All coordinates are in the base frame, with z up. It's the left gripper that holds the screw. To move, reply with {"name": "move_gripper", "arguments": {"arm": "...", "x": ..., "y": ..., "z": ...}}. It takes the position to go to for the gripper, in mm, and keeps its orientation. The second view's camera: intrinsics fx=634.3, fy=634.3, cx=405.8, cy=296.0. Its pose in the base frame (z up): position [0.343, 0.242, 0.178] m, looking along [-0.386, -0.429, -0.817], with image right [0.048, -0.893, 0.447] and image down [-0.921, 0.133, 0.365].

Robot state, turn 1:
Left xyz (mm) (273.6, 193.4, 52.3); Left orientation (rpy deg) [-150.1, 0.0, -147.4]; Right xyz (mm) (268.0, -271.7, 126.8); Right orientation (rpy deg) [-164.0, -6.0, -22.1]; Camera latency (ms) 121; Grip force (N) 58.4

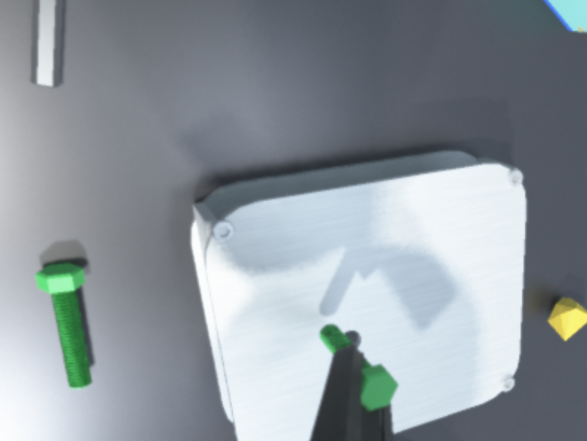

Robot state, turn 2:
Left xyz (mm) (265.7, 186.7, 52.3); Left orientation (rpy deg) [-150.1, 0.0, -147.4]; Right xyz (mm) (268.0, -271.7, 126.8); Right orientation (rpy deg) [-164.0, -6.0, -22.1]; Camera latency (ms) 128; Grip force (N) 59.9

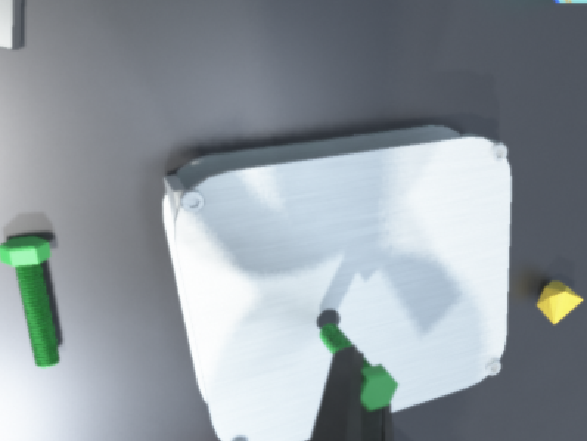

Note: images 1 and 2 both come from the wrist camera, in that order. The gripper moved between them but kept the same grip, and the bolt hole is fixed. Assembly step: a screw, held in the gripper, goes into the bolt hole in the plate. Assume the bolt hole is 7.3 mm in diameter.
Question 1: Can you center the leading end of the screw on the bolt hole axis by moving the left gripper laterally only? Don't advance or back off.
{"name": "move_gripper", "arguments": {"arm": "left", "x": 266.2, "y": 184.4, "z": 52.3}}

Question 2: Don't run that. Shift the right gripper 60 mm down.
{"name": "move_gripper", "arguments": {"arm": "right", "x": 268.0, "y": -271.7, "z": 66.8}}

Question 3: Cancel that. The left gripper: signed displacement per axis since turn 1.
(-7.9, -6.7, 0.0)
